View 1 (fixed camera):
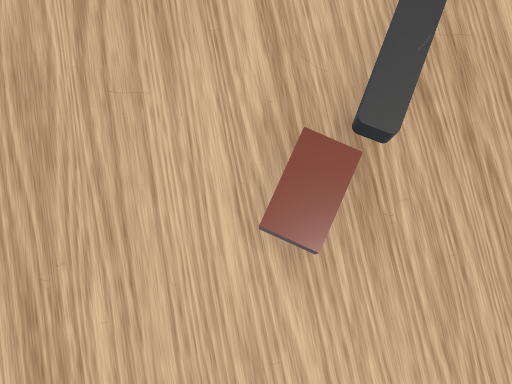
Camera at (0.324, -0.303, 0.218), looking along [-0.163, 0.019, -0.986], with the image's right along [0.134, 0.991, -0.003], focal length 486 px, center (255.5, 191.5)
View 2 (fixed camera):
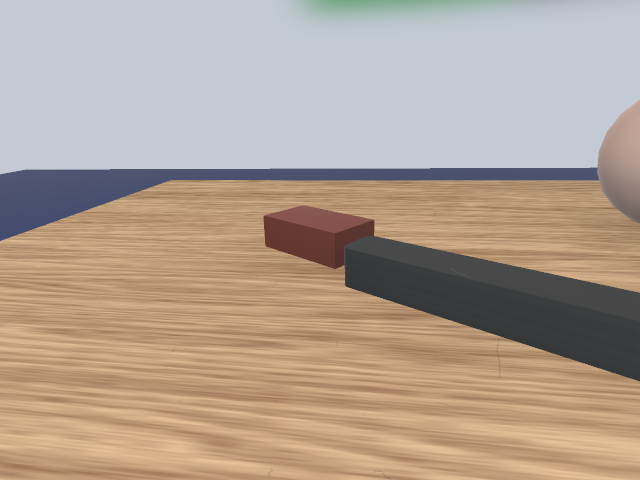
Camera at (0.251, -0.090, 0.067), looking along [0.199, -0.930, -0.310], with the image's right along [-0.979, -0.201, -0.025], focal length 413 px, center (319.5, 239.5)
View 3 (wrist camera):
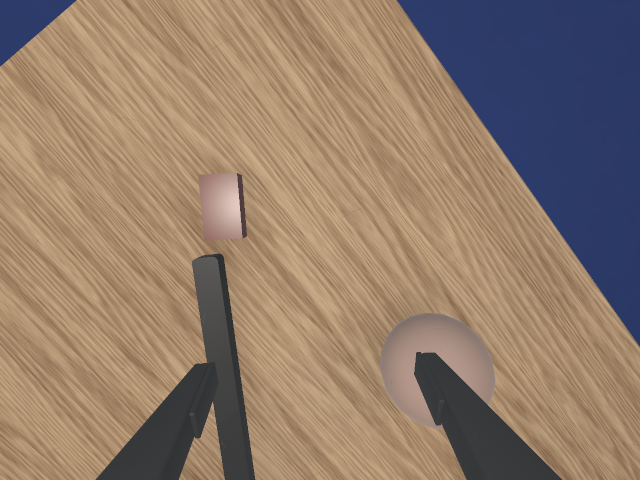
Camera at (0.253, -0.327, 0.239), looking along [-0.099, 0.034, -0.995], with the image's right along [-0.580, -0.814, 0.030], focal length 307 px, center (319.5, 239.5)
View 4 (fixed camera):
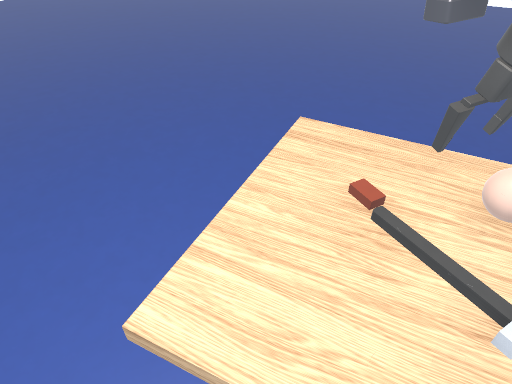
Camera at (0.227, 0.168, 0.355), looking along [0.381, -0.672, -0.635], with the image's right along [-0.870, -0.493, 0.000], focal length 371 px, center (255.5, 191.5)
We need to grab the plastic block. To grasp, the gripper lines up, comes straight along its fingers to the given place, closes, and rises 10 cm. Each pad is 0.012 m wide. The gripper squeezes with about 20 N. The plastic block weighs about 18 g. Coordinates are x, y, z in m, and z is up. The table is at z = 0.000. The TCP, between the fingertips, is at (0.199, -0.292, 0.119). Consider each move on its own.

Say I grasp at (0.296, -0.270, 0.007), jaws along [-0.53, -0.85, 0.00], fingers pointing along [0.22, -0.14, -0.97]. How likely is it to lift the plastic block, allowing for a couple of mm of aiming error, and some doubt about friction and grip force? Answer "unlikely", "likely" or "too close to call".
likely

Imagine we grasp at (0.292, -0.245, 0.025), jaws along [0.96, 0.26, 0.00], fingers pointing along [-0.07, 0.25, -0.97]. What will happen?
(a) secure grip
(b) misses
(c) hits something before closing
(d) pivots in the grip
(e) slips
b

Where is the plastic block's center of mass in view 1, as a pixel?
(309, 191)

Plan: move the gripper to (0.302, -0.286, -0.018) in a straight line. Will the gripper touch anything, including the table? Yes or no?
Yes

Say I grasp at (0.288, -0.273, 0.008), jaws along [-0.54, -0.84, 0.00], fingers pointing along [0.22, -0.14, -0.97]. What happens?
It's held firmly, and lifts cleanly.

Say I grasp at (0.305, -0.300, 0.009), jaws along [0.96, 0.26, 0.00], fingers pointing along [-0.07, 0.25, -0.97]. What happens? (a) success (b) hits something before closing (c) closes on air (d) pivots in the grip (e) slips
e

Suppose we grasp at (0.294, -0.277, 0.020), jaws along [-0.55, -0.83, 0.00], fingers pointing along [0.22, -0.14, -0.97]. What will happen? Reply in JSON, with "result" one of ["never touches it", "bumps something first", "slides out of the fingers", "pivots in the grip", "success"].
{"result": "never touches it"}

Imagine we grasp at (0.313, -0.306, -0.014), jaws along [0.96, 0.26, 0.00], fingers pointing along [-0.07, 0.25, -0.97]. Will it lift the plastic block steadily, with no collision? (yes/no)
no

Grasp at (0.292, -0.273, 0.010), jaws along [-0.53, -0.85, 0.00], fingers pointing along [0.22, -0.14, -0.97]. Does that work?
Yes.

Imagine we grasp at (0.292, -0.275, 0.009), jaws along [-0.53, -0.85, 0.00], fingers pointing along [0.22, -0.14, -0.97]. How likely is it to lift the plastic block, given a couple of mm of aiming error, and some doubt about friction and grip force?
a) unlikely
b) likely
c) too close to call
b

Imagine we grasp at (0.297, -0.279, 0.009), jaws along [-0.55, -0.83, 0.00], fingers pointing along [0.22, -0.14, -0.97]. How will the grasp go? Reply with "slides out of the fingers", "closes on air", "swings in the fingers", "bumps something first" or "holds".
holds

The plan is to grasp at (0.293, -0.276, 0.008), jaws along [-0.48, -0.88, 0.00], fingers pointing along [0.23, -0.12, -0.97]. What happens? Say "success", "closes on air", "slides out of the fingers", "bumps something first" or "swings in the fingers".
success
